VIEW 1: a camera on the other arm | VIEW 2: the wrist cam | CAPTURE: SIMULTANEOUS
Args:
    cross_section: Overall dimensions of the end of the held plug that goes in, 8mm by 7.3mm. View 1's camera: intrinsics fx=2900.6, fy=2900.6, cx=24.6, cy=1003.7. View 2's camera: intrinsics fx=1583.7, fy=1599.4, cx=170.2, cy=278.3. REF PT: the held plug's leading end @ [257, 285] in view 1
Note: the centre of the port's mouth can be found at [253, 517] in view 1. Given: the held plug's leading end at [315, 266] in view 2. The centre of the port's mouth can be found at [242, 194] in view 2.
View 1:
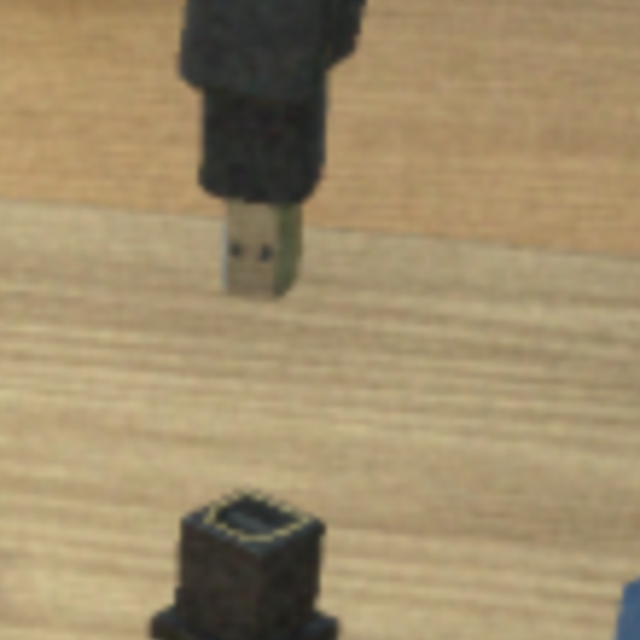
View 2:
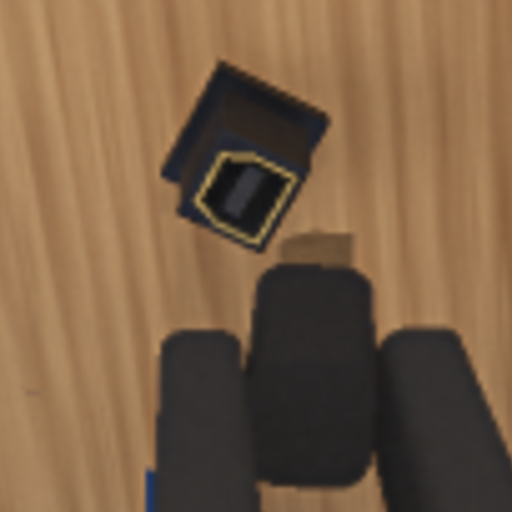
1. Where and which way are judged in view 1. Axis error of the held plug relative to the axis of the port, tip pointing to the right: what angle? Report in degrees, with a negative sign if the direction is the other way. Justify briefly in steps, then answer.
Tip at [257, 285]
20 mm back along its center line: [264, 111]
If it were straight, that would be at [270, 108]
The difference has a component of 5.8 px to the left
At about 9.38 px/mm, that's 5.8 / 9.38 = 0.6 mm
Its tail end leans asin(0.6 / 20) = 2° that way, so its tip points to the right
Answer: 2
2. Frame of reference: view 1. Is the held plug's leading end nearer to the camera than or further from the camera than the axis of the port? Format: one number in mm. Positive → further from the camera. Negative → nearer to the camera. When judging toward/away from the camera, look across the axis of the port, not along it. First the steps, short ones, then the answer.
View 1: tip at [257, 285], port at [253, 517]
View 2: tip at [315, 266], port at [242, 194]
Let g be the gap along the axis, d the offset away from view 1's camera, and s the offset to the right in view 1
s ≈ -1.5 mm
In view 1 it looks 25.3 mm out along the axis: 0.89 g + 0.46 d = 25.3
In view 2 it looks 7.5 mm across the axis (right is positive): 0.98 d + 0.21 s = 7.5
Solving: g = 24.3 mm, d = 8.0 mm
Answer: 8.0
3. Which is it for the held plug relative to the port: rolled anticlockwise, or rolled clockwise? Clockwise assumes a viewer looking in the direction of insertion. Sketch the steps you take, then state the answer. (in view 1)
Across its tip, its midline runs from [222, 281] to [292, 290]
Matched to the port, that would run from [229, 275] to [284, 296]
So it's rolled about 26° anticlockwise
Answer: anticlockwise
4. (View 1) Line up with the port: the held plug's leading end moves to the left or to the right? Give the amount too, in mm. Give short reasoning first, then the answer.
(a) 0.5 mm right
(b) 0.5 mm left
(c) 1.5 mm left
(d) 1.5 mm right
Tip at [257, 285], port at [253, 517]
Gap along the axis ≈ 24.4 mm
Pushed straight in, it lands at [242, 484]
Its miss has a component of 13.4 px to the left
Scale that way ≈ 8.71 px/mm
Offset = 13.4 / 8.71 = 1.5 mm
Answer: d
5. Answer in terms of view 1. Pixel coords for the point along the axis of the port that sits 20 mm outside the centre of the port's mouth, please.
[265, 354]
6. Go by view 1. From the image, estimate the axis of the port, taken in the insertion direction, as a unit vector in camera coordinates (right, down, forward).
[-0.02, 0.80, 0.60]
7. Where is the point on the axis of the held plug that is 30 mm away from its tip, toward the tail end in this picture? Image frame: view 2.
[308, 421]
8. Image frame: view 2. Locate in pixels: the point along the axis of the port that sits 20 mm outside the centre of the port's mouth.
[240, 273]
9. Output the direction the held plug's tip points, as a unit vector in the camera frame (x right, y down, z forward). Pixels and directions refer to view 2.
[0.10, -0.44, 0.89]
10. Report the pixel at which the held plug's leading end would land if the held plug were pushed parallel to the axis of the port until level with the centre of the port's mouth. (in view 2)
[308, 170]
